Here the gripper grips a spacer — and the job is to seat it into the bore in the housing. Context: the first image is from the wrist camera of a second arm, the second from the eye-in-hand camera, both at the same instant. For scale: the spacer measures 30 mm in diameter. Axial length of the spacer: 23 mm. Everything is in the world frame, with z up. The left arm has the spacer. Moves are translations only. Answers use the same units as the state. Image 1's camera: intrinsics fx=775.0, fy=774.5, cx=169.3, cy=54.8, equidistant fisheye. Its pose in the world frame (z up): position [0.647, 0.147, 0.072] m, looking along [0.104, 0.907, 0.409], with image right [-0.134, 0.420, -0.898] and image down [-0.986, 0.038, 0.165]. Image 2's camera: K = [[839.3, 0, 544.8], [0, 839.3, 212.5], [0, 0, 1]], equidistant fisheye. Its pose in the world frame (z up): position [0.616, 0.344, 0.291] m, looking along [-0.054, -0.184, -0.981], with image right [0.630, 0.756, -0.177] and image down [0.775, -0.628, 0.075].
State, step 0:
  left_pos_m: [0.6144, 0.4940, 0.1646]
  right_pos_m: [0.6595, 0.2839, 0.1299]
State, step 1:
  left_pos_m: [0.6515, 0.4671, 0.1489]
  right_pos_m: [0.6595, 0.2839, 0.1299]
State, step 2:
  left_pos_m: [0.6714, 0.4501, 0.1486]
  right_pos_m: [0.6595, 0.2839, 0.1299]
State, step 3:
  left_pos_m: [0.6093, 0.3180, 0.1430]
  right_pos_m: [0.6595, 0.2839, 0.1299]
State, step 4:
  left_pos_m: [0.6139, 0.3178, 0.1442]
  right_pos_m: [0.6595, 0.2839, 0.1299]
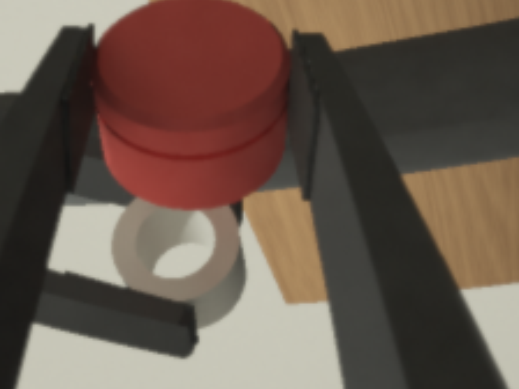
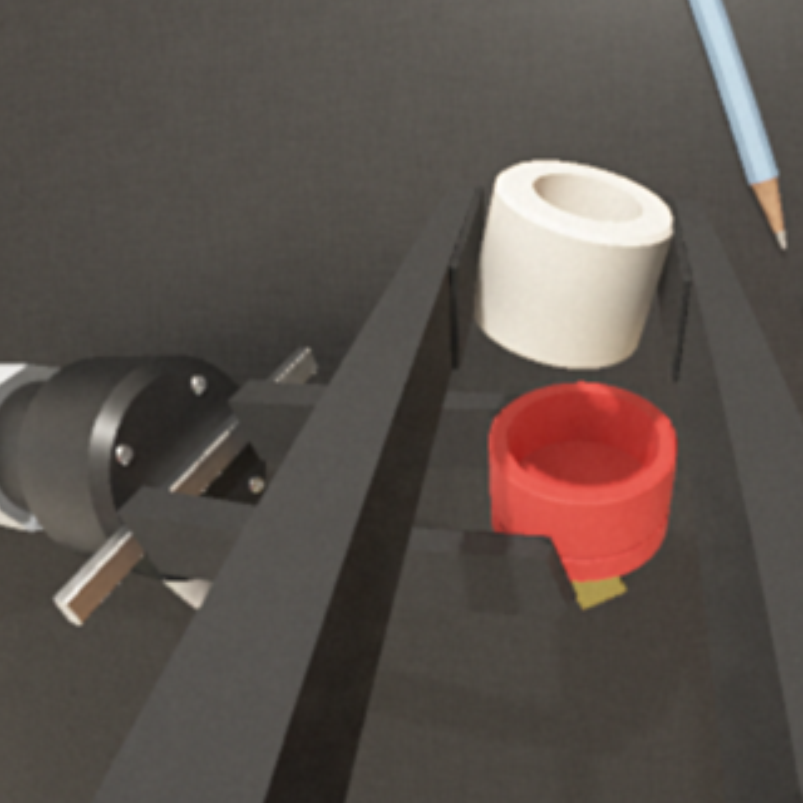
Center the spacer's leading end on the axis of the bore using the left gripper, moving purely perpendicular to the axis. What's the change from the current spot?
[0.0026, 0.0049, -0.0043]
